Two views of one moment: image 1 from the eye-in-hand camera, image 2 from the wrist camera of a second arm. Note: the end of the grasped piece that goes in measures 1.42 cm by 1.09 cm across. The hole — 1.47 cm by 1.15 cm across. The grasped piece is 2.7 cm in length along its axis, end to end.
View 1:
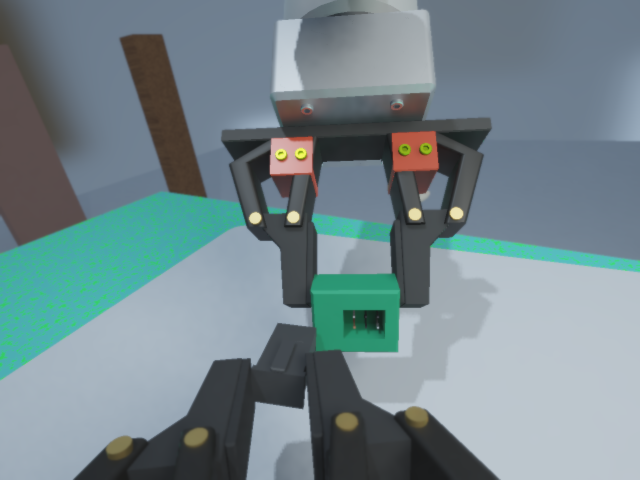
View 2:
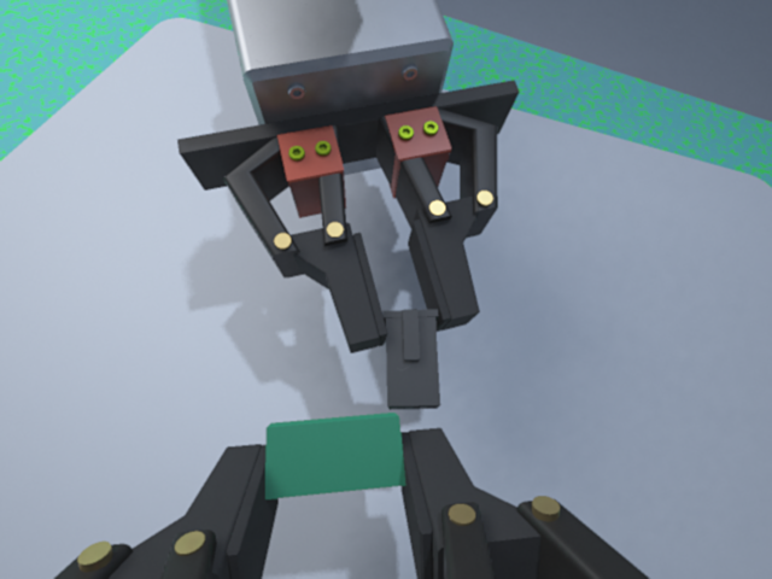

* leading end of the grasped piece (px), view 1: (296, 337)
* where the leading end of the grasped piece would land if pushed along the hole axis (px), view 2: (414, 413)
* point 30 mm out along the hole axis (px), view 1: (368, 381)
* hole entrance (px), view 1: (364, 324)
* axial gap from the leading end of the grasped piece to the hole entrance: 1 mm
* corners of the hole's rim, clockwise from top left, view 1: (342, 309), (385, 309), (385, 338), (343, 338)
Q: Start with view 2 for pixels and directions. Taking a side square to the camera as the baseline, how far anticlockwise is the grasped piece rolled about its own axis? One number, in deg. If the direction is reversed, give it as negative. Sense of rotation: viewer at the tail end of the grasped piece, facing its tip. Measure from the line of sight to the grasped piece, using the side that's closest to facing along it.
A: 1
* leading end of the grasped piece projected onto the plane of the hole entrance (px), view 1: (297, 335)
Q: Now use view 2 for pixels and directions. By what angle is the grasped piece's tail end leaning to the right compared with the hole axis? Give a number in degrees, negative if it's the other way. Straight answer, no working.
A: 4
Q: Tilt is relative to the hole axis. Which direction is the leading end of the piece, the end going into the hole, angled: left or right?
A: left
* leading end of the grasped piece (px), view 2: (413, 408)
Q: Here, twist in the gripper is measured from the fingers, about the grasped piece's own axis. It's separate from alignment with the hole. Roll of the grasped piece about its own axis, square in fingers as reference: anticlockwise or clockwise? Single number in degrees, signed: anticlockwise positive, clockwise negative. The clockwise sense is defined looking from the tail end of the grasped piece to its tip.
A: -5
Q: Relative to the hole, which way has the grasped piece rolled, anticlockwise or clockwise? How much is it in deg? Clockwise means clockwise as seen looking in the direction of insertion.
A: 5° clockwise
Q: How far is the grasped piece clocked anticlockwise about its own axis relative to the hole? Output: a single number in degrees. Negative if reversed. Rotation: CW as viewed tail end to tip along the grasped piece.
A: -5
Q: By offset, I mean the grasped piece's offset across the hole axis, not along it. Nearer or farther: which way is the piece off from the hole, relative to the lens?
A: Farther
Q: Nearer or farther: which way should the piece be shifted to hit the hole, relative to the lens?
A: Nearer
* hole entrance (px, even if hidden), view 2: (324, 420)
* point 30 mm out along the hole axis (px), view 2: (320, 310)
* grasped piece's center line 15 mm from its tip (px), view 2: (411, 354)
